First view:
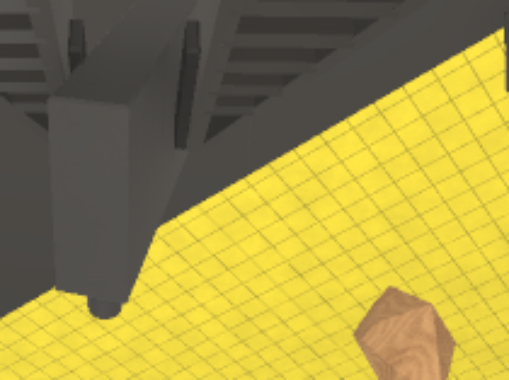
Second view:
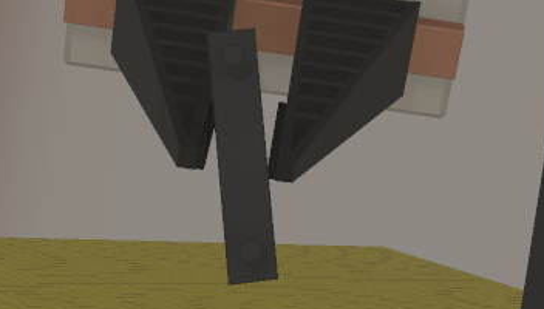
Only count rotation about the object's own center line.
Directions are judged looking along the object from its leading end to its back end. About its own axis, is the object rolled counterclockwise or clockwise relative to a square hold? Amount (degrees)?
Counterclockwise, 14°
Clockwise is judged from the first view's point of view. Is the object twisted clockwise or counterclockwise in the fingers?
Clockwise
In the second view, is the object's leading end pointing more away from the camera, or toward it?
Toward
